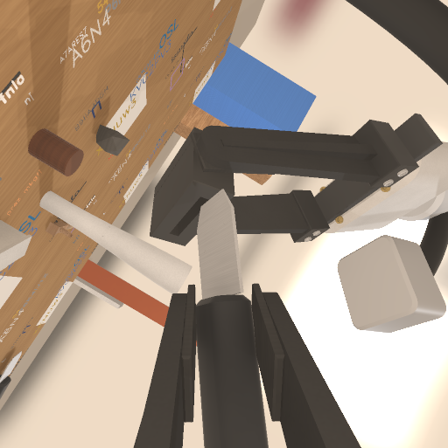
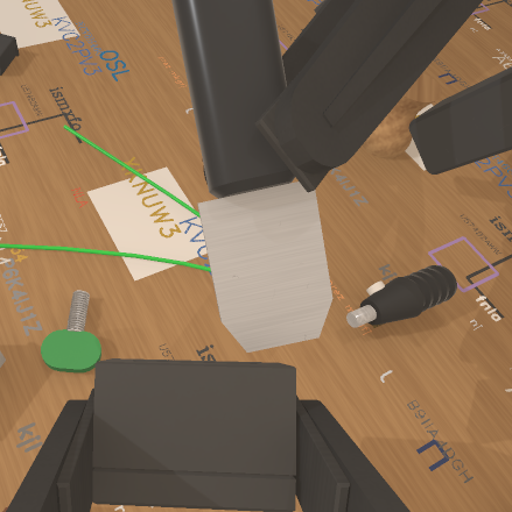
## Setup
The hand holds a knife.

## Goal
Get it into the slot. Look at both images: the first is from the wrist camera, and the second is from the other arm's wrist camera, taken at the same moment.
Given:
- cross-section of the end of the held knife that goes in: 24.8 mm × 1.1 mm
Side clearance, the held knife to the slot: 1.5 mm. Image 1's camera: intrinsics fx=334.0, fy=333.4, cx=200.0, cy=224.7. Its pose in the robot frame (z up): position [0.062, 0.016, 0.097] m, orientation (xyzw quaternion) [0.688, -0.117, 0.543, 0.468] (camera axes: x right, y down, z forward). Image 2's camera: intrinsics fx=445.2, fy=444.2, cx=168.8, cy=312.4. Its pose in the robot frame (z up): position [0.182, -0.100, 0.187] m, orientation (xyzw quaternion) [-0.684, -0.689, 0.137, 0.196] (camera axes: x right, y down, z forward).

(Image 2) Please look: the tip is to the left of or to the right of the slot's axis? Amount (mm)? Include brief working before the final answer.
Tip at (282, 344), slot at (194, 362)
Gap along the axis ≈ 4.2 mm
Pushed straight in, it lands at (282, 364)
Its miss has a component of 88.1 px to the right
Scale that way ≈ 4.56 px/mm
Offset = 88.1 / 4.56 = 19.3 mm
=> 19.3 mm right
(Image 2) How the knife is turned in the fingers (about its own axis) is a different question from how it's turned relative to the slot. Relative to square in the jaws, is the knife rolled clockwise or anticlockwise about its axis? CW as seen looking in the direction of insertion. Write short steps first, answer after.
Across its tip, its midline runs from (247, 352) to (318, 337)
Square in the fingers, that would run from (254, 355) to (309, 335)
So it's rolled about 27° clockwise
=> clockwise
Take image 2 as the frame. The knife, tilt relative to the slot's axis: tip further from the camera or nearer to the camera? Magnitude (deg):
14° further
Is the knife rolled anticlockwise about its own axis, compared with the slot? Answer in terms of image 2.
yes
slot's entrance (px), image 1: (188, 218)
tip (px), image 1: (211, 198)
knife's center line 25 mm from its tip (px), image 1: (218, 269)
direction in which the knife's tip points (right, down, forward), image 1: [-0.08, -0.95, 0.31]
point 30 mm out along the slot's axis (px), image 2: (197, 229)
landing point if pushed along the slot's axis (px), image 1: (211, 189)
